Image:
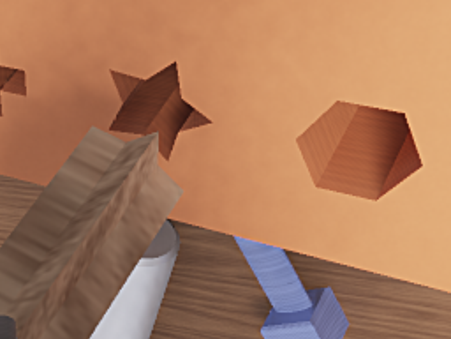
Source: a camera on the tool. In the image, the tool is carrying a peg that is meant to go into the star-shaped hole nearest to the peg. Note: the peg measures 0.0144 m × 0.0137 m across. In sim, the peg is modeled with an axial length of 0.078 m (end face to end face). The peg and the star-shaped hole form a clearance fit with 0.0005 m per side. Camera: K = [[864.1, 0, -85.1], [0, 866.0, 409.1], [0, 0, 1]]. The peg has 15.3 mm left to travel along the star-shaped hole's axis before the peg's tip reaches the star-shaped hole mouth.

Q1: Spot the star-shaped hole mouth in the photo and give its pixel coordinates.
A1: (153, 110)

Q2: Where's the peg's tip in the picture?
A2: (131, 167)

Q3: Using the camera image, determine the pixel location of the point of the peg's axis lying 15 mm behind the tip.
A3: (80, 240)

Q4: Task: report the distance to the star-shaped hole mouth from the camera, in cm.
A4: 13.5 cm

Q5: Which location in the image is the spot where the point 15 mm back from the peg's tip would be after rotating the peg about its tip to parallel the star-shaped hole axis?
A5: (80, 240)

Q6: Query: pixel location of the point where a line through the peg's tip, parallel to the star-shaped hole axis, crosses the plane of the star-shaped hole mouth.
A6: (178, 100)

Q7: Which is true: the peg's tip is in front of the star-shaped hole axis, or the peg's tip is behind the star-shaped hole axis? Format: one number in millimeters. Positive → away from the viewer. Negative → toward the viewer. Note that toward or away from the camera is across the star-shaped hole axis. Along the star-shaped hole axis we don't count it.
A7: -3.6

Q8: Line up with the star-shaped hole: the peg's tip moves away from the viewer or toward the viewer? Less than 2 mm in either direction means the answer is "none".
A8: Away

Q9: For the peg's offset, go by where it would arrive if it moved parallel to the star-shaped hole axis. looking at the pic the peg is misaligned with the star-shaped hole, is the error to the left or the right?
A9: to the right

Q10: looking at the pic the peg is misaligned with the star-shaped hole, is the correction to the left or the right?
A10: to the left

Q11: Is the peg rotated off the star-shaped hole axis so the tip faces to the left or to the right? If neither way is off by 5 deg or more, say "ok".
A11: ok

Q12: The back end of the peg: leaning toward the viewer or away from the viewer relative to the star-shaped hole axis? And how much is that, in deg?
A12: 0 deg

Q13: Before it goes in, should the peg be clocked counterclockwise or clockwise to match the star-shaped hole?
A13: counterclockwise

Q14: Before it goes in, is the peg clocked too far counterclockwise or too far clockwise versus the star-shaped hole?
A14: clockwise
